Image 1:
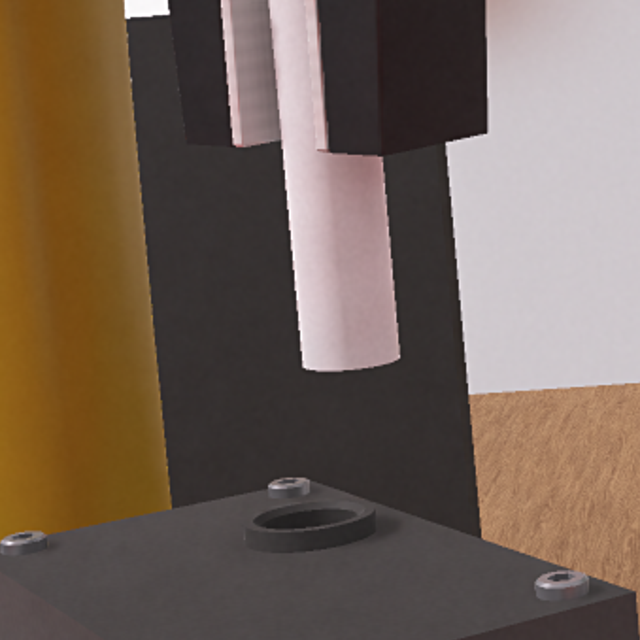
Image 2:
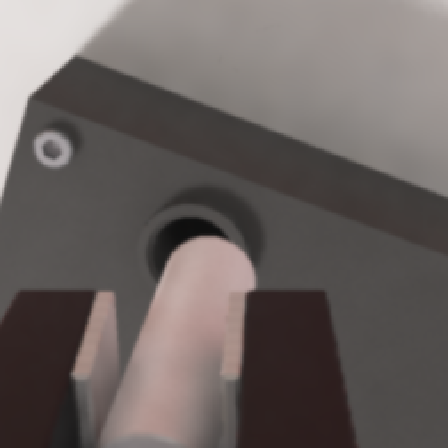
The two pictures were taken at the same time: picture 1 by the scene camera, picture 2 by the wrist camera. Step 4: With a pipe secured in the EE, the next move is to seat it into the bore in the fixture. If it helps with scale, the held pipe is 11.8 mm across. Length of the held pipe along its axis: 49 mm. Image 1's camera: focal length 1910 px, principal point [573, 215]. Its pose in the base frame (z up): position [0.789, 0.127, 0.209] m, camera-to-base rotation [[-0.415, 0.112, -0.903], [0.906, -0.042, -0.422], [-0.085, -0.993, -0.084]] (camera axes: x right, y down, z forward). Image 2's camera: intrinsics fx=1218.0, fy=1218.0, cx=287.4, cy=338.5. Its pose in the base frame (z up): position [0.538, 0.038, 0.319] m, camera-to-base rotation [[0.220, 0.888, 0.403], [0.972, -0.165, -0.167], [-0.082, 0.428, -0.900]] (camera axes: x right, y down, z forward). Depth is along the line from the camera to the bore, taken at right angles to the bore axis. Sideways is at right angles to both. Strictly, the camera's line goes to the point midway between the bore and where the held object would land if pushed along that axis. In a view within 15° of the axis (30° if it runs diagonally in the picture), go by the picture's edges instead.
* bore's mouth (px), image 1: [309, 514]
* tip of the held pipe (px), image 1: [351, 361]
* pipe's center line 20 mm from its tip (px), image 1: [336, 198]
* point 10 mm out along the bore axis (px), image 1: [301, 434]
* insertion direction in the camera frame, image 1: [0.09, 0.99, 0.08]
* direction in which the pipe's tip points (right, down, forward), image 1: [0.08, 0.99, 0.11]
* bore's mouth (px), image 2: [192, 257]
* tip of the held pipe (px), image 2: [210, 279]
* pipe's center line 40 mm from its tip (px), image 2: [163, 436]
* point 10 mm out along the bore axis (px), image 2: [181, 284]
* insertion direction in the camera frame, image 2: [0.08, -0.43, 0.90]
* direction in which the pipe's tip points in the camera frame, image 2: [0.06, -0.44, 0.90]
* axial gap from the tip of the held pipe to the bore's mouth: 18.5 mm
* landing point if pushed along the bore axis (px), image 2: [228, 229]
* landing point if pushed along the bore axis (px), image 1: [365, 509]

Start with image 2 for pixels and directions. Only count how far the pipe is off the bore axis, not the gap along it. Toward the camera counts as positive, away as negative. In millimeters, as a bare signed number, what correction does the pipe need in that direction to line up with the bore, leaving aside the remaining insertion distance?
-6.1

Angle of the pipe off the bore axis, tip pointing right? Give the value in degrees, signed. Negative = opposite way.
-1

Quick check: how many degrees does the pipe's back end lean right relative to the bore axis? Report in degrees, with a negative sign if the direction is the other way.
1

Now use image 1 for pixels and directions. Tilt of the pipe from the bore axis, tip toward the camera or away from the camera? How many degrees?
away, 1°

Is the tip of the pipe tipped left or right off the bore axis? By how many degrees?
0°
